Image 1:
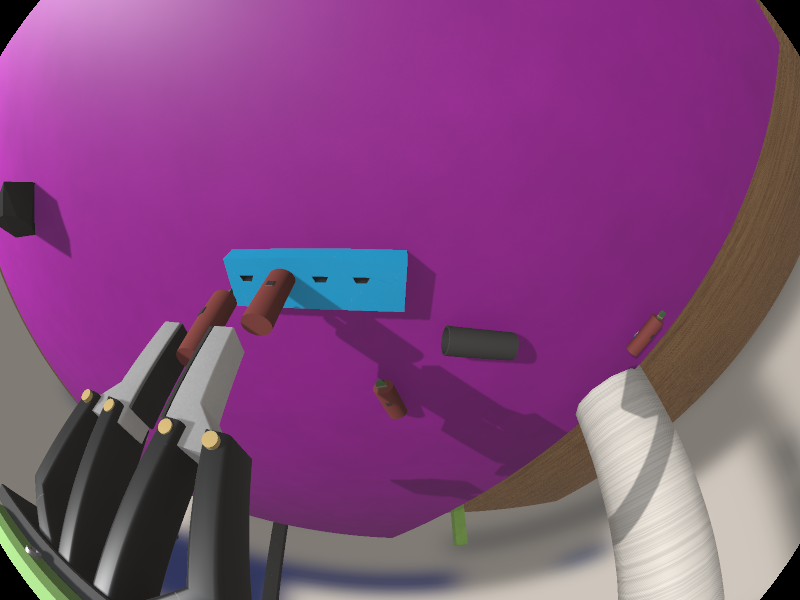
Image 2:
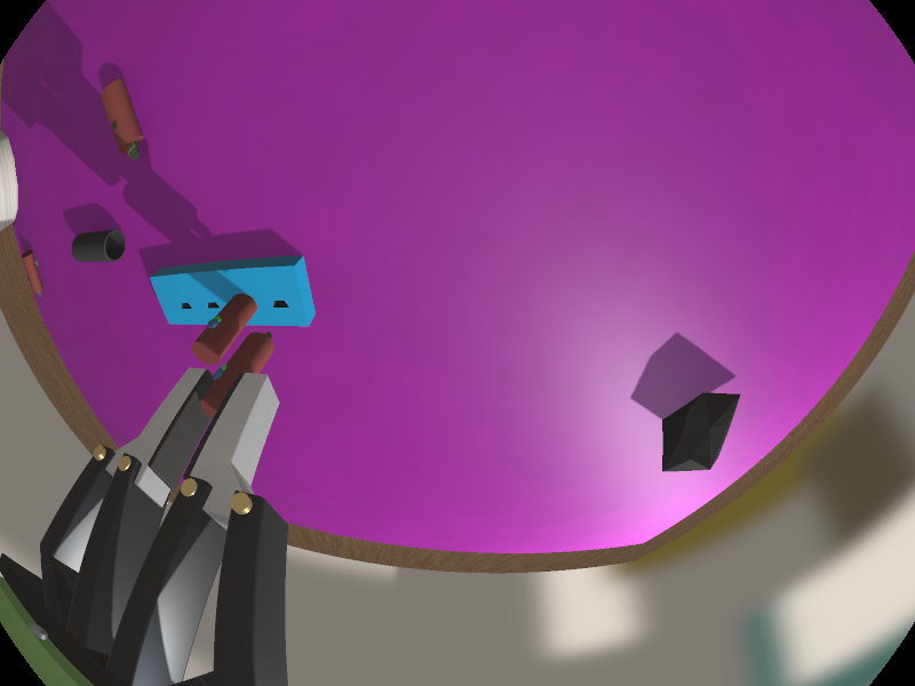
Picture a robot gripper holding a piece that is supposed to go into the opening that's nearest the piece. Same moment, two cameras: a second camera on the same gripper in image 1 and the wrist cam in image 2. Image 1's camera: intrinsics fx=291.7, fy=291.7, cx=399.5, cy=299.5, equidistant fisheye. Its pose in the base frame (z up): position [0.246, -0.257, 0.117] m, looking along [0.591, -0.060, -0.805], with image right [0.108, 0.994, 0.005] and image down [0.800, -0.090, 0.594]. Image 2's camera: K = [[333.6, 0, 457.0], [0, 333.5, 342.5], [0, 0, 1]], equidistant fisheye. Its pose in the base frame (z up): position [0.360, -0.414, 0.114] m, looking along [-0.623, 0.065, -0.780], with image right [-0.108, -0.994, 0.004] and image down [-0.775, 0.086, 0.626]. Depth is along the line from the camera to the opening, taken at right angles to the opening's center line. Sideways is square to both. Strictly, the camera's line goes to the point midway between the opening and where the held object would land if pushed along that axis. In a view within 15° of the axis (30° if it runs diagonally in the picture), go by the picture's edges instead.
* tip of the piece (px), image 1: (230, 291)
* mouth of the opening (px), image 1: (246, 278)
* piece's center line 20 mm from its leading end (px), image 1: (210, 322)
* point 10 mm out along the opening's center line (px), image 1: (238, 290)
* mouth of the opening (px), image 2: (280, 304)
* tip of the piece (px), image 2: (267, 334)
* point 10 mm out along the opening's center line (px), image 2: (270, 318)
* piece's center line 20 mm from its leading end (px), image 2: (242, 368)
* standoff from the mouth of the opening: 15.6 mm
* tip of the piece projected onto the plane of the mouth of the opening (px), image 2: (283, 311)
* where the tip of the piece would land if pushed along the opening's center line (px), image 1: (244, 272)
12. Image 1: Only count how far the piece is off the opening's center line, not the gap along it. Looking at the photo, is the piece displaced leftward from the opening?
Yes
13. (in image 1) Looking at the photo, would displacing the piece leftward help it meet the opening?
No
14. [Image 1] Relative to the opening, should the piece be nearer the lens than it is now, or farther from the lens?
Farther
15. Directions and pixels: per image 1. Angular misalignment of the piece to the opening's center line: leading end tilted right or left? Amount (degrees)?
2° left
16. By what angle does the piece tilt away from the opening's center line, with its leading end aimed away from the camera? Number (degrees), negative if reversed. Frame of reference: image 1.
0
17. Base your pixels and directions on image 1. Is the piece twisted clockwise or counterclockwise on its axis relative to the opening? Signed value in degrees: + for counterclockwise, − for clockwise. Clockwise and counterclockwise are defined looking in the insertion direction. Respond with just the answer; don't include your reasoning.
29
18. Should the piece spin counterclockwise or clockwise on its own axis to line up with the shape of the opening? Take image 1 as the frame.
clockwise
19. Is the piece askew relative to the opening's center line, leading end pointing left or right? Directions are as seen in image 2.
right
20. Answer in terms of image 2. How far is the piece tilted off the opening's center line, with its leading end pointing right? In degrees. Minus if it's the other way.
2
